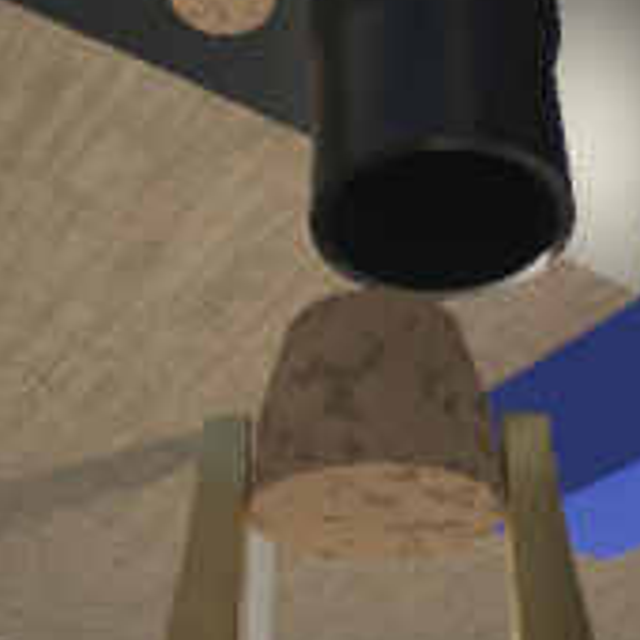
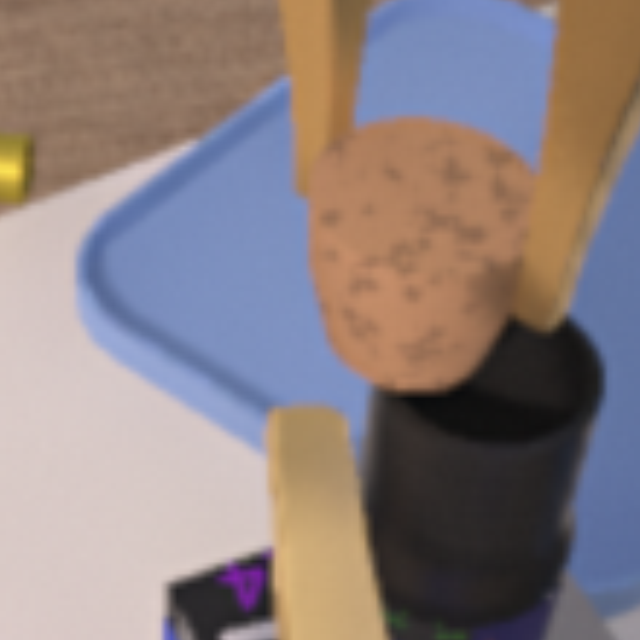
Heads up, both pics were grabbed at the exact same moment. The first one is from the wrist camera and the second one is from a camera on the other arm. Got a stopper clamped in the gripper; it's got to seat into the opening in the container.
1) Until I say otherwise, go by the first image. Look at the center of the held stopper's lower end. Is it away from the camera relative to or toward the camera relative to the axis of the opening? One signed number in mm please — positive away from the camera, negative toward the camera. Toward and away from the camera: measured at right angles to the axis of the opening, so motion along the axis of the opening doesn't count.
9.3
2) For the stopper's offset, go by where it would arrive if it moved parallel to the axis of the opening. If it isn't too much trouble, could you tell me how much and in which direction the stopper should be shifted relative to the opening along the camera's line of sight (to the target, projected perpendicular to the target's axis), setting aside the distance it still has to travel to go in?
9.3 mm toward the camera
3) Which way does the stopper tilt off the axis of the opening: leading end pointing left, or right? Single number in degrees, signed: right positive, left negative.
0
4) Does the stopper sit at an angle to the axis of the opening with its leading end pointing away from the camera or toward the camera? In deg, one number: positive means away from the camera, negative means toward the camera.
0
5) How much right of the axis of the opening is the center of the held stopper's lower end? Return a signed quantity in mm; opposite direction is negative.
-8.4
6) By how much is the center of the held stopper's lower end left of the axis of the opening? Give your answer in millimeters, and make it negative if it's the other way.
8.4
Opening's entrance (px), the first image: (443, 226)
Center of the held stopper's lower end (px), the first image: (373, 337)
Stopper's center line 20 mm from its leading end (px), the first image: (376, 494)
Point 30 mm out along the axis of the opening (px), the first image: (454, 463)
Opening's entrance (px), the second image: (490, 366)
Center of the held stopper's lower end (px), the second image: (406, 328)
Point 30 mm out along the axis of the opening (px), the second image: (525, 194)
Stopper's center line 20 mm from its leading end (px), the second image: (425, 210)
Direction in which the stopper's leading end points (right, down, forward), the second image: [-0.02, 0.73, 0.69]
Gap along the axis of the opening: 9.1 mm
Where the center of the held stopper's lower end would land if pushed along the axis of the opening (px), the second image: (398, 378)
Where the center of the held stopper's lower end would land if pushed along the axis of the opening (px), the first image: (373, 274)
